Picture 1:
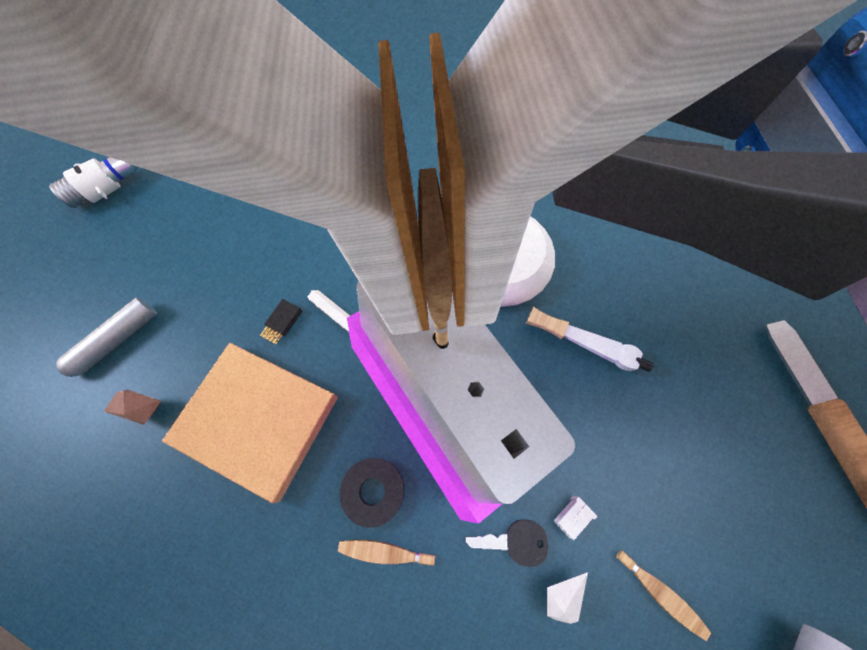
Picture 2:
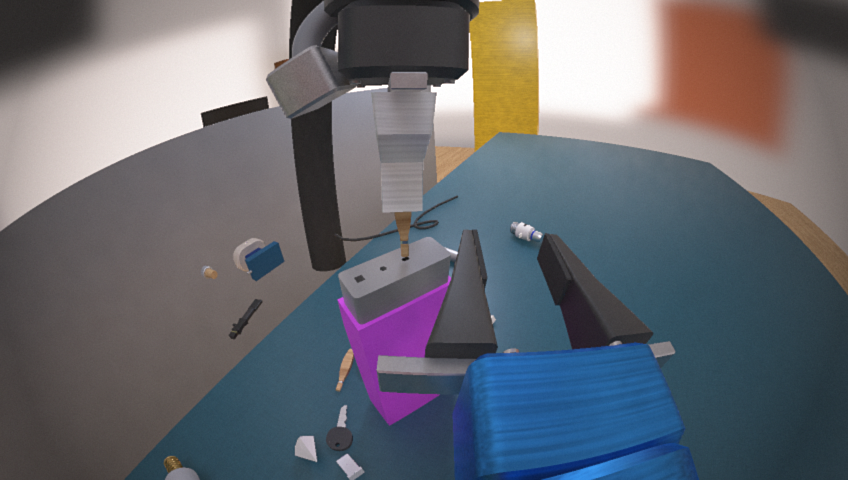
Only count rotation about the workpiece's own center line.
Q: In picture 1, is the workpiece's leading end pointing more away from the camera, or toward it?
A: Away
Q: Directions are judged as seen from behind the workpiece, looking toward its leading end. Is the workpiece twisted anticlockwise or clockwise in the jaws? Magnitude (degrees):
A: 0°
